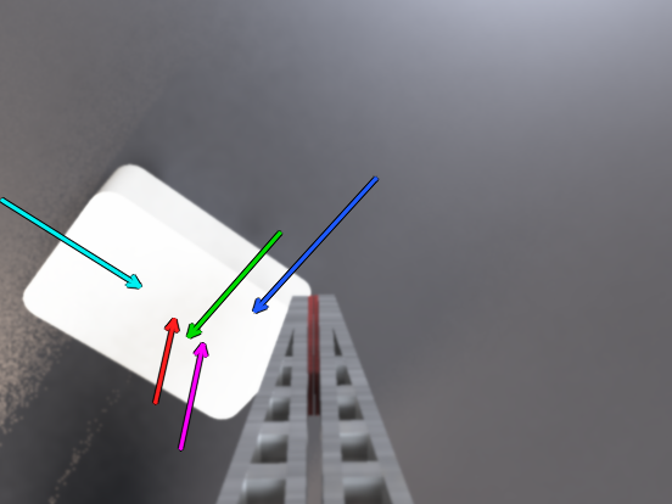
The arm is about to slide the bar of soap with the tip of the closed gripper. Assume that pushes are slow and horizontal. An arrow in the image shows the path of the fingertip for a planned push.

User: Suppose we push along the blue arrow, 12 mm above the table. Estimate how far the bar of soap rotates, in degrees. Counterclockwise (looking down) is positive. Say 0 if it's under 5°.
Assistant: -21
